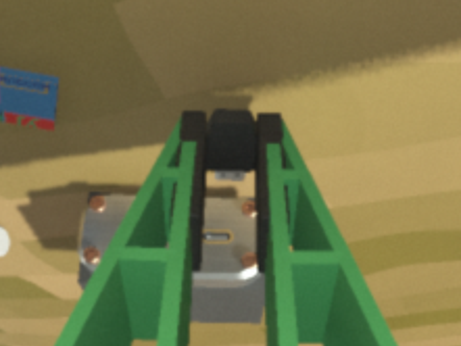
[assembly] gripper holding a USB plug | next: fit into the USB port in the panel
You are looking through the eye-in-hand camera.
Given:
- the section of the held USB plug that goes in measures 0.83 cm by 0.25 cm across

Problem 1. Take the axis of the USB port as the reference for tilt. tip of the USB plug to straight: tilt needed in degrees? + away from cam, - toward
+2.7°
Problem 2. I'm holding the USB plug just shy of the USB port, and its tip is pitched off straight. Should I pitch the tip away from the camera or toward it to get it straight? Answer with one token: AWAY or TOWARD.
AWAY
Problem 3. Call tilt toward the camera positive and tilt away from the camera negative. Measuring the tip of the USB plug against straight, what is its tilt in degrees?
+2.7°
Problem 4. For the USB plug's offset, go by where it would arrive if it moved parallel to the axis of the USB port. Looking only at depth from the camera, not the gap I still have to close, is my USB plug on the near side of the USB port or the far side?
It's on the far side.
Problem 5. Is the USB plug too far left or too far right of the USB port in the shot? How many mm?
Right, 3.9 mm
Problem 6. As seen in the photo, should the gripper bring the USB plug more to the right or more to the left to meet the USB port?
It should bring it more to the left.
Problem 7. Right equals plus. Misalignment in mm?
3.9 mm
